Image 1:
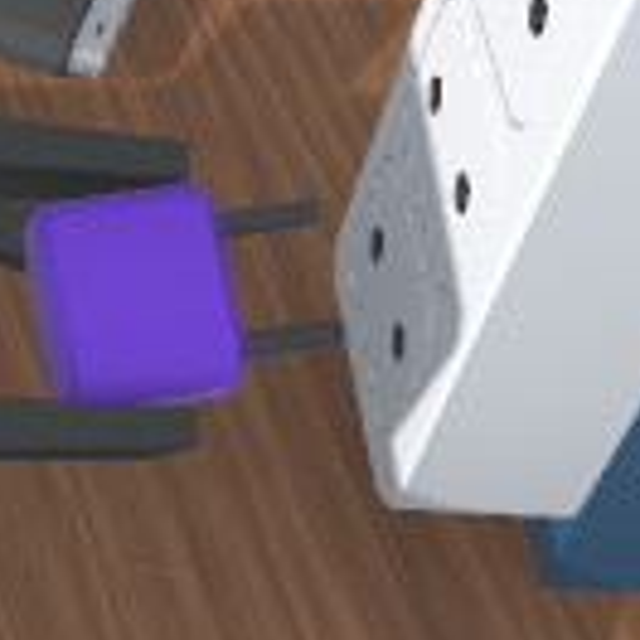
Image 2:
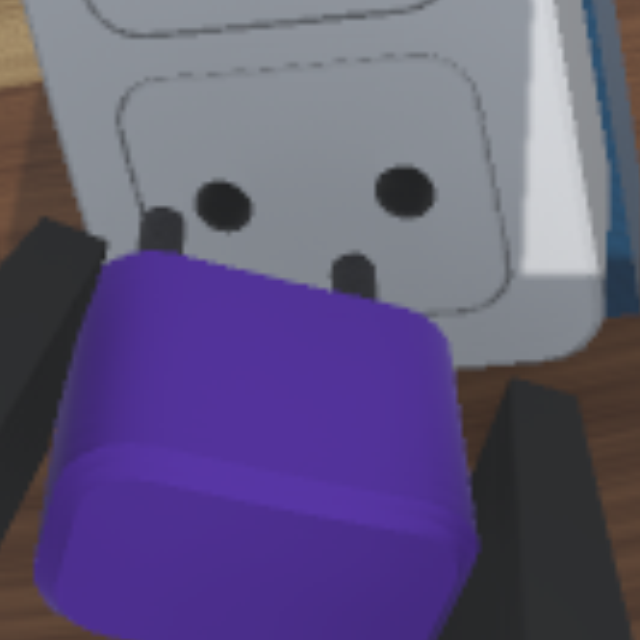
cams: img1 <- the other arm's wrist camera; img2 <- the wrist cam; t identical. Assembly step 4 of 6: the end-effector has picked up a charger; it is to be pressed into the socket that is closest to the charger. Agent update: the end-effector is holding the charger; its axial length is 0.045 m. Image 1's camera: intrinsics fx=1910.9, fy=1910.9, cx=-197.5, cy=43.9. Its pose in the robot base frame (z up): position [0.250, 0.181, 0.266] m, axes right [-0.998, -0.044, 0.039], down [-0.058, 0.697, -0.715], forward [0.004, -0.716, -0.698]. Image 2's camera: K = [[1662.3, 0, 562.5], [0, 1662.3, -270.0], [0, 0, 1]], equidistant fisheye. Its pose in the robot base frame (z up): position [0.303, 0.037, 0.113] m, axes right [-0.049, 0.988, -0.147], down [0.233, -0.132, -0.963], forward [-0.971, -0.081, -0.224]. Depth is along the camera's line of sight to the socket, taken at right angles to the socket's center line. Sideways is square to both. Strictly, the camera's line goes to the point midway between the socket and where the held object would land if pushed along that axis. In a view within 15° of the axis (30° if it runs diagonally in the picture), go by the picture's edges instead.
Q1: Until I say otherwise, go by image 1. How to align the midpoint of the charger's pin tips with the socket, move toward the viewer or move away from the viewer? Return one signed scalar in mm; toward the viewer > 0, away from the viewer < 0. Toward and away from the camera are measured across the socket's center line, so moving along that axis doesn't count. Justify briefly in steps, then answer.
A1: Image 1: leading end at [328, 270], socket at [387, 292]
Image 2: leading end at [258, 245], socket at [312, 200]
Let g be the gap along the axis, d the offset away from image 1's camera, and s the offset downward in image 1
s ≈ -2.9 mm
In image 1 it looks 8.8 mm out along the axis: 0.96 g + 0.29 d = 8.8
In image 2 it looks 6.1 mm out along the axis: 0.53 g + 0.84 d + 0.15 s = 6.1
Solving: g = 8.4 mm, d = 2.5 mm
Answer: +2.5
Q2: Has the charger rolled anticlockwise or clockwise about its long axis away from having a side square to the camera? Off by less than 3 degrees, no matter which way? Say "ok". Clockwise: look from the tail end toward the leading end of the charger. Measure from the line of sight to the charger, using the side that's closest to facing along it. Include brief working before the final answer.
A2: Across its leading end, its midline runs from [311, 198] to [346, 343]
Square to the camera, that would run from [314, 196] to [343, 344]
So it's rolled about 8° anticlockwise
Answer: anticlockwise
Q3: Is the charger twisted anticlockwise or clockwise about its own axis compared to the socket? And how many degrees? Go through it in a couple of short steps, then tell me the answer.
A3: Across its leading end, its midline runs from [311, 198] to [346, 343]
Matched to the socket, that would run from [305, 214] to [354, 329]
So it's rolled about 29° clockwise
Answer: clockwise, 29 degrees
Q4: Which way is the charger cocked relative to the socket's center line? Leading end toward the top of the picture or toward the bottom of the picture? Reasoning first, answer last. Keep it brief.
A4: Leading end at [328, 270]
30 mm back along its center line: [140, 298]
If it were straight, that would be at [136, 259]
The difference has a component of 39.7 px toward the bottom of the picture
At about 6.46 px/mm, that's 39.7 / 6.46 = 6.1 mm
Its tail end leans asin(6.1 / 30) = 12° that way, so its leading end points toward the top of the picture
Answer: up
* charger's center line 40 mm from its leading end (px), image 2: [254, 540]
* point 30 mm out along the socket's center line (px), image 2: [248, 370]
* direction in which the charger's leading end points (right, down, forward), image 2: [-0.14, -0.31, 0.94]
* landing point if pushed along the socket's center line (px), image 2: [276, 203]
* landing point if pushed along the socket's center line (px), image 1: [382, 273]
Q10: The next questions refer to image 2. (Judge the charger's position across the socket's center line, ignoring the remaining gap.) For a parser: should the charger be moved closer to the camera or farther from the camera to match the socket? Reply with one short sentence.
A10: It should be moved closer to the camera.
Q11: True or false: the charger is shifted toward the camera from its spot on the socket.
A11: False
